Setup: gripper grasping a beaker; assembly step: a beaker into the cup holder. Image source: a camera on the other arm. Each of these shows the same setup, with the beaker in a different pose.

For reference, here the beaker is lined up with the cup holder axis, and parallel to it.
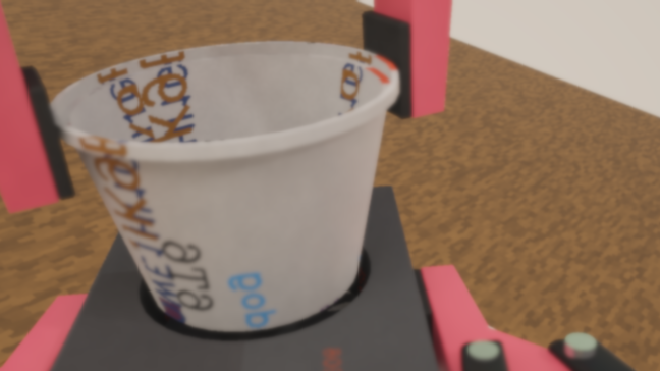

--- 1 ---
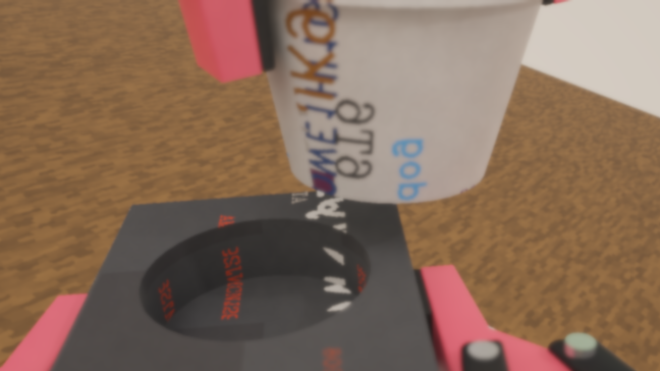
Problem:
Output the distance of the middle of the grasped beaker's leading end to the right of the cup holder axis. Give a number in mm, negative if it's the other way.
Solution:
27
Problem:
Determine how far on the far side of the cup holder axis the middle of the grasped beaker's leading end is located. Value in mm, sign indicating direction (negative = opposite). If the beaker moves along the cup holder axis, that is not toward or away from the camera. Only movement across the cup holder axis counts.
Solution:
14
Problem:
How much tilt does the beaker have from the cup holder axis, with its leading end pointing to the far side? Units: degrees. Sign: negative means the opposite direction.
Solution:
-2
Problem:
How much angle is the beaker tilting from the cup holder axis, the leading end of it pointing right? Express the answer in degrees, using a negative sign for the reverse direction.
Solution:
-4
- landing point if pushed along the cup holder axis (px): [389, 224]
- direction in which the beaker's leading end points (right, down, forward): [-0.01, 0.88, 0.47]

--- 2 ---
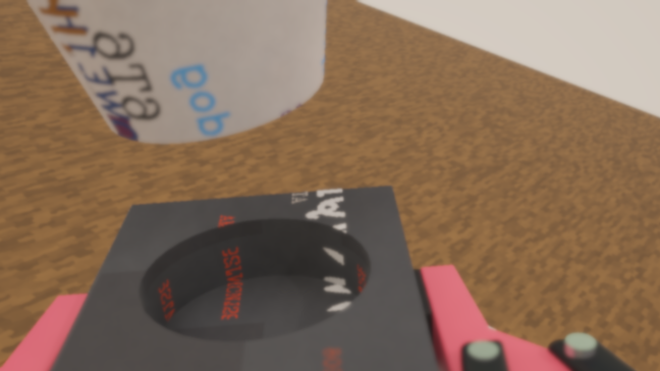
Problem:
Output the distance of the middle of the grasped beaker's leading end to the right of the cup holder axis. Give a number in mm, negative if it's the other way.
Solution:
-2
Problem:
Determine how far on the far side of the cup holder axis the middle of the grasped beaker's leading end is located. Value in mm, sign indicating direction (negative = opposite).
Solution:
8
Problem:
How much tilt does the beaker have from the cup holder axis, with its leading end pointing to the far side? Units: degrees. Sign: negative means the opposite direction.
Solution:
4
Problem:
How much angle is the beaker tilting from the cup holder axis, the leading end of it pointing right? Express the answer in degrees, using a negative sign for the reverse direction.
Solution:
6
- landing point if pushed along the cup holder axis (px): [241, 251]
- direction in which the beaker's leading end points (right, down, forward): [0.14, 0.80, 0.58]

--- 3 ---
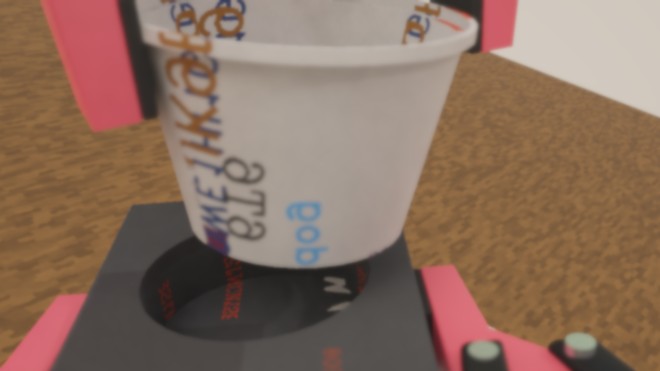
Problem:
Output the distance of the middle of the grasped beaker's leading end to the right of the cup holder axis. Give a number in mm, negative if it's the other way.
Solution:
9
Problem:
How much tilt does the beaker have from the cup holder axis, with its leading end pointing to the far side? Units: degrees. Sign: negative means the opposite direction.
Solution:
-1
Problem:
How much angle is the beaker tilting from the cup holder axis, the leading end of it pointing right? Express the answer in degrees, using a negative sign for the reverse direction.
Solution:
-7
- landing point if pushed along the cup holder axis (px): [303, 265]
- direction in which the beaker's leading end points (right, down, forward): [-0.06, 0.88, 0.47]

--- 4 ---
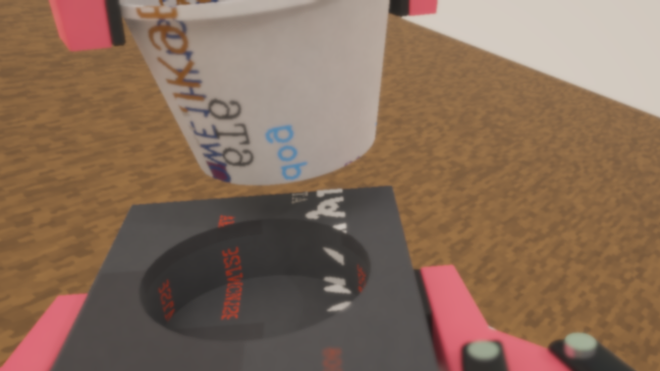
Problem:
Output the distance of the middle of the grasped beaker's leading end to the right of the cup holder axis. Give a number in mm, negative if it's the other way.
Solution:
9
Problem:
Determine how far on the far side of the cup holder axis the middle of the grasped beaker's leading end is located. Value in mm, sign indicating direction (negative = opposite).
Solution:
29
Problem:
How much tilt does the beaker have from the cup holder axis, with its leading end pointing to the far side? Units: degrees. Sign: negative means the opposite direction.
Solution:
1
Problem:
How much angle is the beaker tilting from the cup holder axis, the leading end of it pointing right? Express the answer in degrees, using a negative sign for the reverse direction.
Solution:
4
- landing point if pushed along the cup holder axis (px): [293, 200]
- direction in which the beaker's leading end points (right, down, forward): [0.12, 0.84, 0.53]
